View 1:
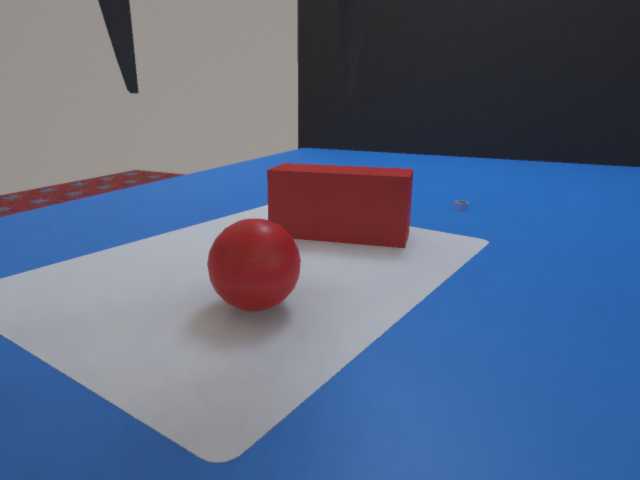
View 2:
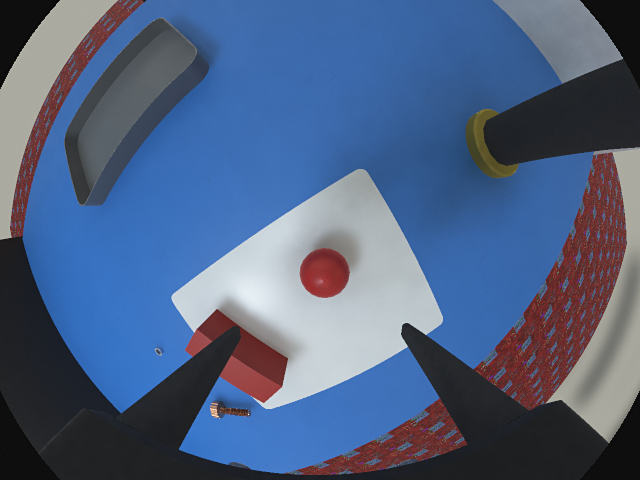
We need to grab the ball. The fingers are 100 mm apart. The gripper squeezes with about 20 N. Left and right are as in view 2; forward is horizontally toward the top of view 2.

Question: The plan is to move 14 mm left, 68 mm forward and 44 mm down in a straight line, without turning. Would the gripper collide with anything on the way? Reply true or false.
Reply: false
